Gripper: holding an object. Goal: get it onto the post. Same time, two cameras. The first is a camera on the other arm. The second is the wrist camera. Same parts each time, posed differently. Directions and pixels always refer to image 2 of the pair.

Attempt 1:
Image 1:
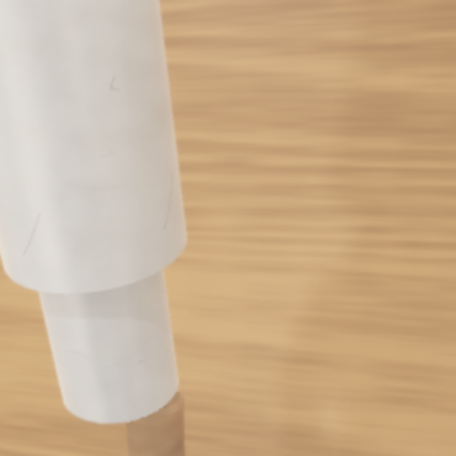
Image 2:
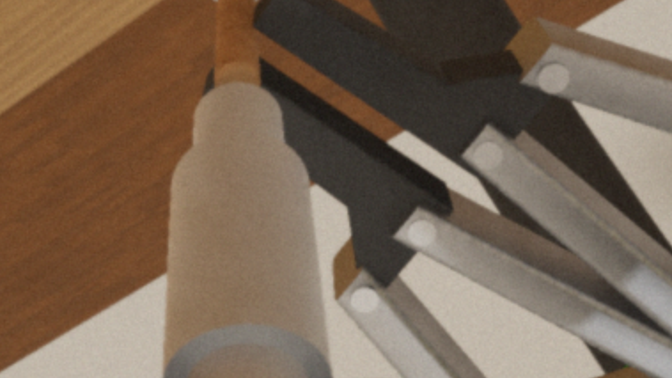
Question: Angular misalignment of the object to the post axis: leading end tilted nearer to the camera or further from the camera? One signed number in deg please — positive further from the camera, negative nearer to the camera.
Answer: -8
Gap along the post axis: 0.0023 m

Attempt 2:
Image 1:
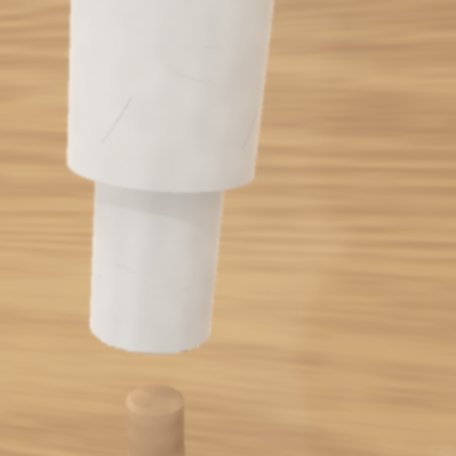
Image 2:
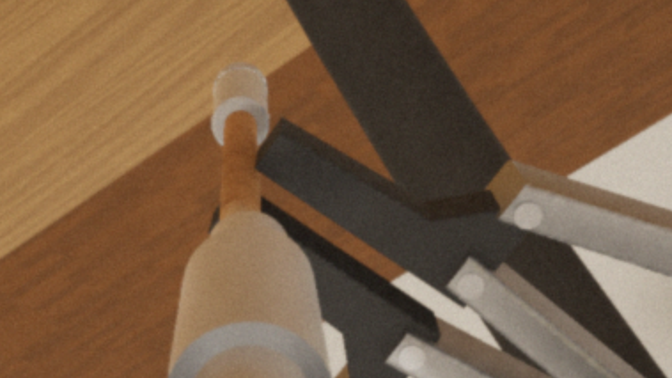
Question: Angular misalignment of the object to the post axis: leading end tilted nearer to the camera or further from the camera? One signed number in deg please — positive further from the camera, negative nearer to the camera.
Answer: +6
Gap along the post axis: 0.0086 m

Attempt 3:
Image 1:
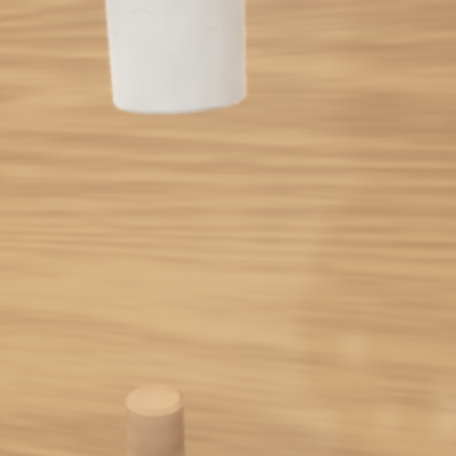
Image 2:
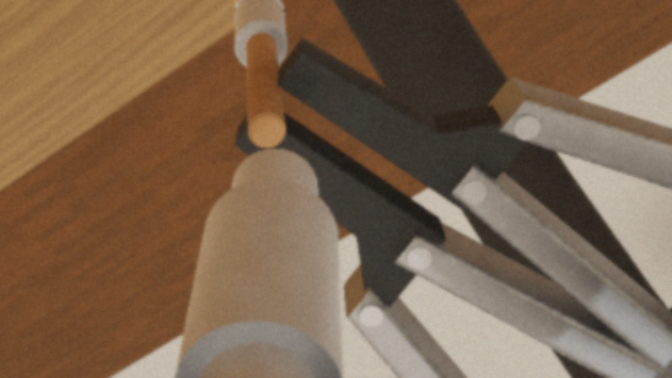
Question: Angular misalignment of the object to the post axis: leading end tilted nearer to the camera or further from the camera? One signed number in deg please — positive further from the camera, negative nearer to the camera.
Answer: 0
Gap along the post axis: 0.0304 m
